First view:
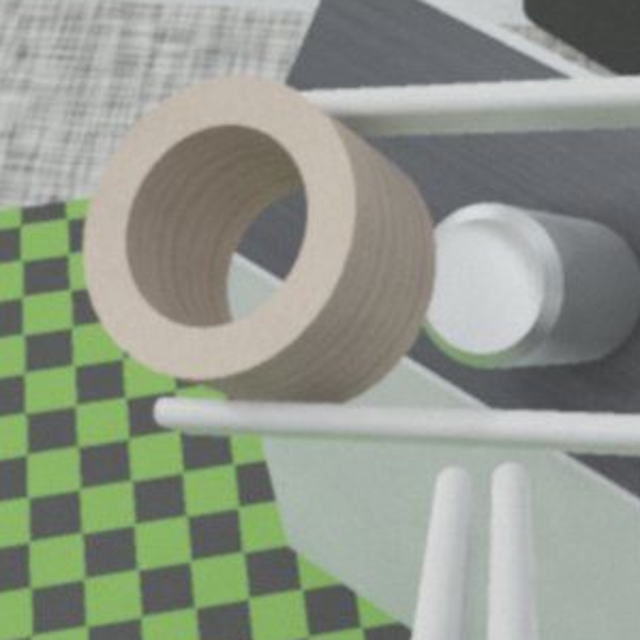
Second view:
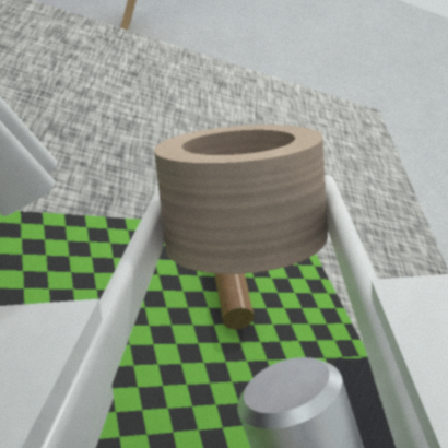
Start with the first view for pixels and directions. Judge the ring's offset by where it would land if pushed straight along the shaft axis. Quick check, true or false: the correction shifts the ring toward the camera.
True

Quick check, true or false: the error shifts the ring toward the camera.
False

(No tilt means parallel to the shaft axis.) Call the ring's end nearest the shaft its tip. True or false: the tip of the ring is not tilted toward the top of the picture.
True
